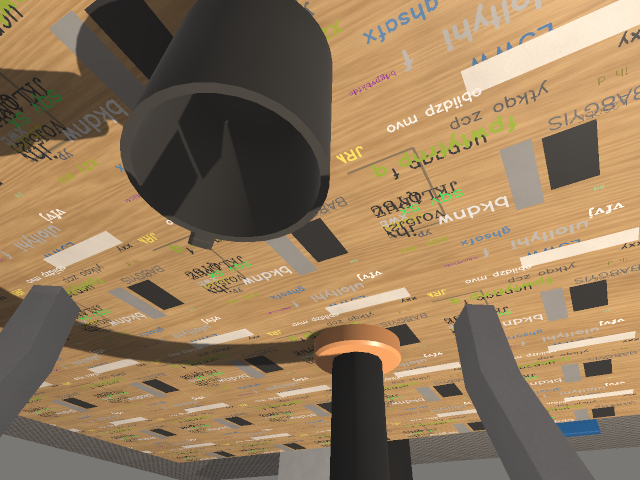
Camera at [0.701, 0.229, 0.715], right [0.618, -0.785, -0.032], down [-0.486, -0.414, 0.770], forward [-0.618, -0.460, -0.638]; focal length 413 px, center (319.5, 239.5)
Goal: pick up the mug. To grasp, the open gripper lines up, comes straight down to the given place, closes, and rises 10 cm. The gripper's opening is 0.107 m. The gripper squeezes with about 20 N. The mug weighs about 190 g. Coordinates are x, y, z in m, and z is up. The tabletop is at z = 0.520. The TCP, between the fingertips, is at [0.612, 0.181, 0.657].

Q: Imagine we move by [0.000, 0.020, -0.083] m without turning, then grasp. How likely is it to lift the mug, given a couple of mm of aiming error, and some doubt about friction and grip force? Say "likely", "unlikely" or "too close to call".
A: likely
